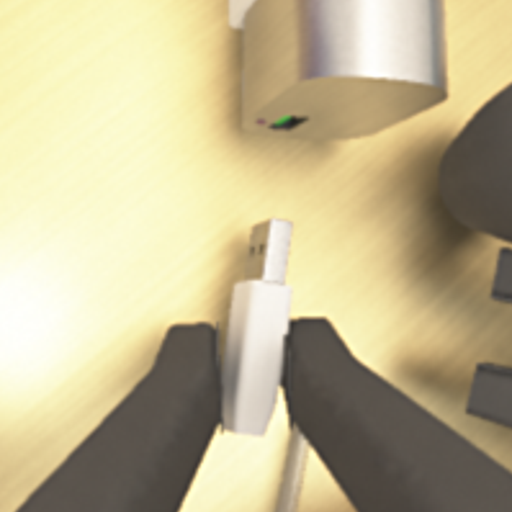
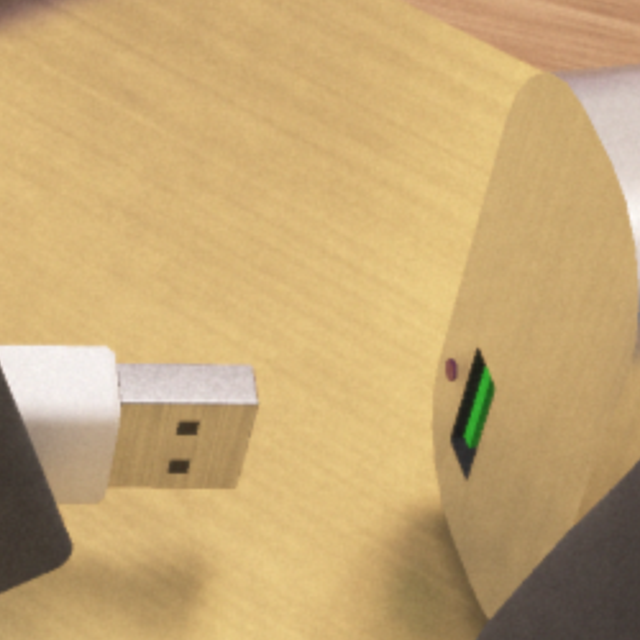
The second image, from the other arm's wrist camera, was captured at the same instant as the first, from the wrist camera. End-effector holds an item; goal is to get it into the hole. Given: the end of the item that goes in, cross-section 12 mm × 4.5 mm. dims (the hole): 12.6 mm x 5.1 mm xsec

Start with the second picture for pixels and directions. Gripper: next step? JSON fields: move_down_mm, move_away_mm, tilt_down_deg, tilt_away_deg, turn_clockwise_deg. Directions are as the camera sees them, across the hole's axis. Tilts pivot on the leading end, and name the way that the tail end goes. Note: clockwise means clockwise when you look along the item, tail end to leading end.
{"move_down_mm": 1.2, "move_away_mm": -2.5, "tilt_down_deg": 7, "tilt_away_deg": -3, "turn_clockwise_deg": -2}

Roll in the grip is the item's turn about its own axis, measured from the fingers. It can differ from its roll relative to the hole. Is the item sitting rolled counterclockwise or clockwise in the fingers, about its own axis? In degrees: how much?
clockwise, 16.9°

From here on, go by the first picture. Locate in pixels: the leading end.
(271, 223)

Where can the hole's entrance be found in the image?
(287, 123)

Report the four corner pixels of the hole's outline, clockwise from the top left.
(265, 128), (285, 115), (311, 117), (290, 130)

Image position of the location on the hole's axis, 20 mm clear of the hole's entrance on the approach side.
(286, 225)

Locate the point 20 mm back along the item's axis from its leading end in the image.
(257, 326)

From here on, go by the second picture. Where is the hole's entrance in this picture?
(472, 414)

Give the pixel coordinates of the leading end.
(245, 427)

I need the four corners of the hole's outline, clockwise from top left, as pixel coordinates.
(477, 343), (496, 388), (466, 483), (449, 440)

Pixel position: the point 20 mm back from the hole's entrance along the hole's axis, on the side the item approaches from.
(249, 441)

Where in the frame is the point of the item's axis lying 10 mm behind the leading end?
(131, 426)

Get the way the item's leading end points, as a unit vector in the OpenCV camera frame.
[0.99, 0.00, 0.11]

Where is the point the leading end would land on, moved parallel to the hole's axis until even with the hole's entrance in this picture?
(460, 402)

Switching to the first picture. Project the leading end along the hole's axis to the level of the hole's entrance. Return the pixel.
(273, 123)

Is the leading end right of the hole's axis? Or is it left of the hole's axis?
left

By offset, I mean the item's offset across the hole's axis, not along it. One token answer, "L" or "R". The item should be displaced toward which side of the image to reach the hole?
R
